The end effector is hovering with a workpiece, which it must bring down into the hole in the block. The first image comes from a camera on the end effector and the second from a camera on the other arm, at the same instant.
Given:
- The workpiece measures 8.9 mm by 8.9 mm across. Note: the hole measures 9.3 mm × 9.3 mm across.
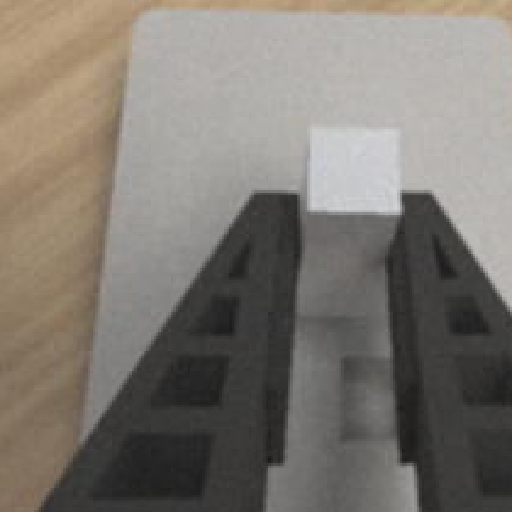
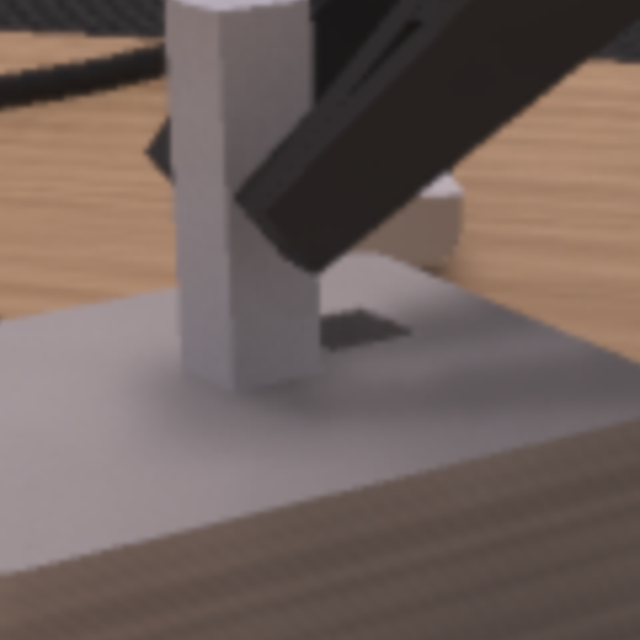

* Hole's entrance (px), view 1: [381, 398]
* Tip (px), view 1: [331, 280]
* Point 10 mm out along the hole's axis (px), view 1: [388, 376]
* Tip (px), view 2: [251, 370]
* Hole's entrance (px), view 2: [347, 328]
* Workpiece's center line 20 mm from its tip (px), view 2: [242, 146]
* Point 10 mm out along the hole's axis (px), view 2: [346, 223]
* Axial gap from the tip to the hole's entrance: 0.3 mm
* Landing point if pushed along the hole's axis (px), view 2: [251, 373]
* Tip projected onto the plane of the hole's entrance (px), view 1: [331, 280]
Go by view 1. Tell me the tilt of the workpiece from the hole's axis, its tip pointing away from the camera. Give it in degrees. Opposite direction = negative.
0
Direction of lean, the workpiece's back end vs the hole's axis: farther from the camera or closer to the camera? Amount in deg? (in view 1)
0°
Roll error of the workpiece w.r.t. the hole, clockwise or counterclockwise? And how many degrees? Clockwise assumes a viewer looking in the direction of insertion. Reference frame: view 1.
0°
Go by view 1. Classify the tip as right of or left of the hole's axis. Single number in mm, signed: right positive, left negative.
-8.4
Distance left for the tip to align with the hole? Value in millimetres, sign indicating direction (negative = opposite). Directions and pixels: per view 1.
-8.4
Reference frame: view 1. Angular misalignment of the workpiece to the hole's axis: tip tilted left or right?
Left
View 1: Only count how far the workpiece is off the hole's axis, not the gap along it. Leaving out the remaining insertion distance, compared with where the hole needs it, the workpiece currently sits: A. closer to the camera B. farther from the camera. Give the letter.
B
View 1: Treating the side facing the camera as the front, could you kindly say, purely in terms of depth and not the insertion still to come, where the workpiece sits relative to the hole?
Behind it
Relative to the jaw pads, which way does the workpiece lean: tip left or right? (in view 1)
Left
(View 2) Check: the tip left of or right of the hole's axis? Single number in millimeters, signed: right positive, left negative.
-8.7
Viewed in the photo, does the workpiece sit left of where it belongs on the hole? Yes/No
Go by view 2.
Yes
